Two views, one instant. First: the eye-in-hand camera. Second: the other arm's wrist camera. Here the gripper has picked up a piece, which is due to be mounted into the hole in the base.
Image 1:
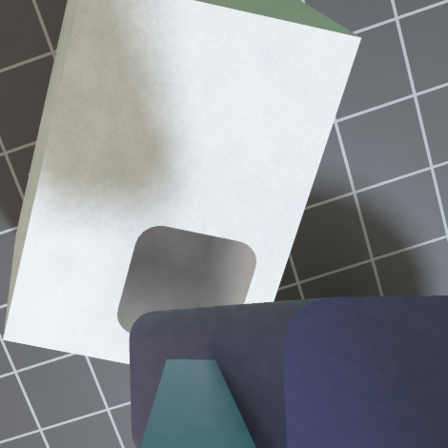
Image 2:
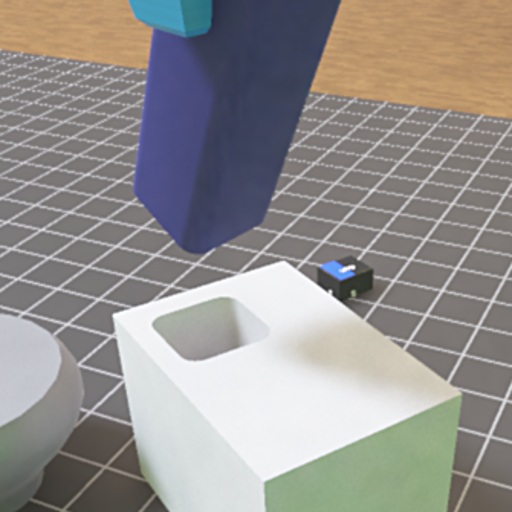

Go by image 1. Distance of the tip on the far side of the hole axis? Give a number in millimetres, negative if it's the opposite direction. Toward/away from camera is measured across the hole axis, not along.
0.7
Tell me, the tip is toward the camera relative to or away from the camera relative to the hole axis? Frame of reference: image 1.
Away
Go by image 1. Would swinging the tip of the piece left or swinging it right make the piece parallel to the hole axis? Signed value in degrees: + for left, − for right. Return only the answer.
-13
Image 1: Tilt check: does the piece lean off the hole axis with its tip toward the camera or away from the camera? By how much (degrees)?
Away, 27°
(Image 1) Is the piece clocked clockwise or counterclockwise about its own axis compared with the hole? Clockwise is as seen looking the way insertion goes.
Counterclockwise
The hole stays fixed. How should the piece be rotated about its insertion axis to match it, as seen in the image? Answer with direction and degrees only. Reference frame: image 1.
clockwise 12 degrees
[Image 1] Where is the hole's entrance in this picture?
(186, 288)
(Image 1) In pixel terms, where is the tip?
(202, 384)
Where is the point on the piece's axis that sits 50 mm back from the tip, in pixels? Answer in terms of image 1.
(300, 408)
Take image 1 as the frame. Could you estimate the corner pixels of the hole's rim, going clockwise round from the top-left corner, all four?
(141, 221), (262, 246), (228, 353), (112, 330)
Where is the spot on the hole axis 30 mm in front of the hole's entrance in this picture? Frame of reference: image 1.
(206, 360)
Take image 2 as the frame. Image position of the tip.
(200, 200)
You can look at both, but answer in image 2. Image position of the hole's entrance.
(210, 327)
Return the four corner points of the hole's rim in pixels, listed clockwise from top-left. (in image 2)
(144, 320), (229, 292), (278, 334), (188, 366)
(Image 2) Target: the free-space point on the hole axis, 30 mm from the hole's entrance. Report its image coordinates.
(201, 227)
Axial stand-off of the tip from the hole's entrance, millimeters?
36.5 mm
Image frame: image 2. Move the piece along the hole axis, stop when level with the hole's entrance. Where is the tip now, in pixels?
(212, 323)
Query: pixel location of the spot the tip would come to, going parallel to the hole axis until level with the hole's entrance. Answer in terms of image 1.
(178, 293)
